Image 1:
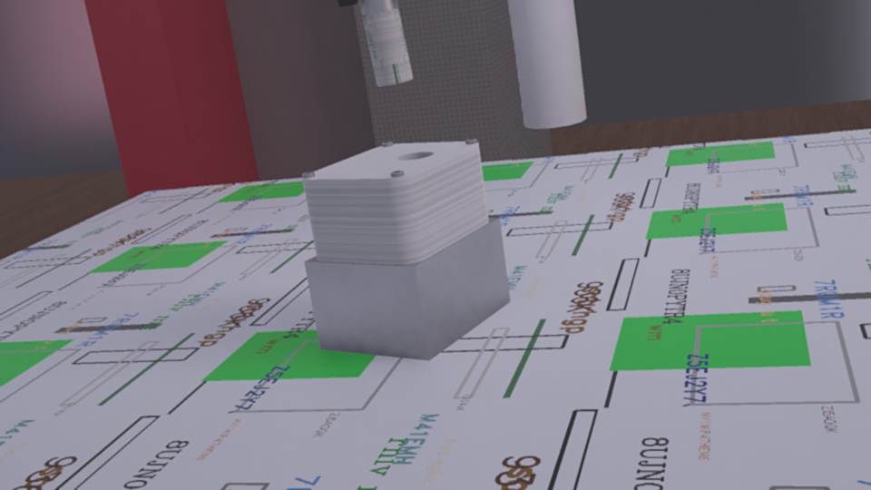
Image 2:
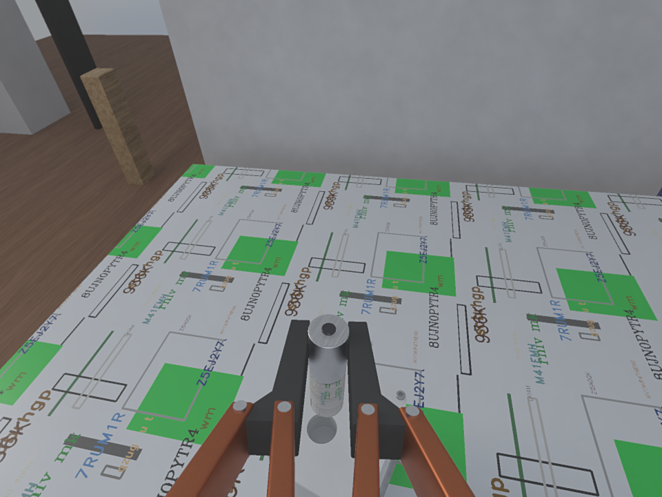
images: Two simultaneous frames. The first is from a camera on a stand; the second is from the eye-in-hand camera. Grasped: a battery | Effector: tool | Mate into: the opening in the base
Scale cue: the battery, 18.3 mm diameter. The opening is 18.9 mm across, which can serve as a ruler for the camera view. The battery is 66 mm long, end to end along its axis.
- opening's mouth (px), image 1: x=415, y=156
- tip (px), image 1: x=395, y=82
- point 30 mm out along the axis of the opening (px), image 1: x=406, y=97
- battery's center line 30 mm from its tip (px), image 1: x=382, y=22
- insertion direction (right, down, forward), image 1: [0.14, 0.95, 0.27]
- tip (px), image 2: x=326, y=401
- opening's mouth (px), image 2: x=321, y=428
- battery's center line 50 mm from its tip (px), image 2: x=328, y=349
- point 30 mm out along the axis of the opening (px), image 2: x=319, y=405
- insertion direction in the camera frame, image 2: [0.04, 0.75, 0.66]
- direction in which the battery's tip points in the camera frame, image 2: [-0.02, 0.75, 0.66]
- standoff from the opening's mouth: 38 mm
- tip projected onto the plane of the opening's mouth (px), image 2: x=329, y=430
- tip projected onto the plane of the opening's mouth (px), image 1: x=406, y=156
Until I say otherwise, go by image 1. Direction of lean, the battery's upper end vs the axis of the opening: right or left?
left
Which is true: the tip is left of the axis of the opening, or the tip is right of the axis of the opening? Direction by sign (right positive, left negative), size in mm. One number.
-5
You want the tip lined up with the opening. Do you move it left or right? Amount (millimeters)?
right, 5 mm
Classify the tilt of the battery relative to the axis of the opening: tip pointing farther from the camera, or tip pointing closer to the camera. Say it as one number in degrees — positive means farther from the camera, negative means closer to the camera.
-1
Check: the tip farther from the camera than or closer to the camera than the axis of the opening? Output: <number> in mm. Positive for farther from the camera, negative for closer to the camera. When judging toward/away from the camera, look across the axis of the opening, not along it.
2
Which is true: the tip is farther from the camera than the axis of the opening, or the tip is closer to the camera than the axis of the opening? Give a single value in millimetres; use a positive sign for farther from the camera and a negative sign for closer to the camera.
2
